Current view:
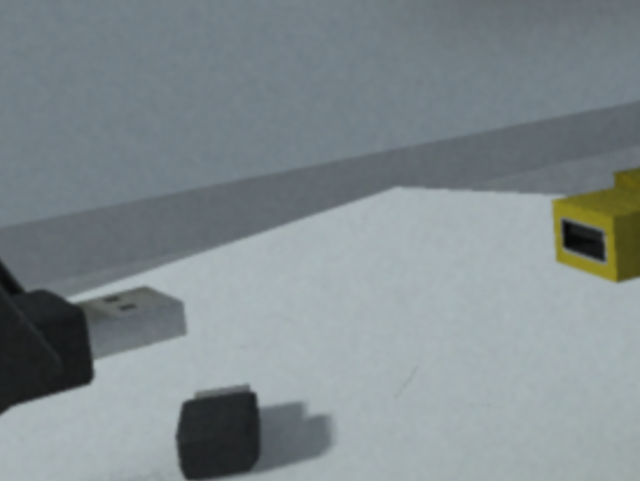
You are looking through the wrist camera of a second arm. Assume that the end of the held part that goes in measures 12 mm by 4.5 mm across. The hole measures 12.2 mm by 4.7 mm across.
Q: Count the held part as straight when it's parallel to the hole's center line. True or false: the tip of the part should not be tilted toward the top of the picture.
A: True
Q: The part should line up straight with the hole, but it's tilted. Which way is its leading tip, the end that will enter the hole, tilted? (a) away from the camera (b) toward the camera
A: a
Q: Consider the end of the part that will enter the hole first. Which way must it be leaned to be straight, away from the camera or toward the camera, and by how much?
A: Toward the camera, 7°
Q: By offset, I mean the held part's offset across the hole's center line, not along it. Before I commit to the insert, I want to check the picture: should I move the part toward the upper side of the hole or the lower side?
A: Move it toward the lower side in the picture.
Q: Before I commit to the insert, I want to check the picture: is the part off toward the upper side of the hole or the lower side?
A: It's off toward the upper side in the picture.
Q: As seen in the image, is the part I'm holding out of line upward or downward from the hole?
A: upward
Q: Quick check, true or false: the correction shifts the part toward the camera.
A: True
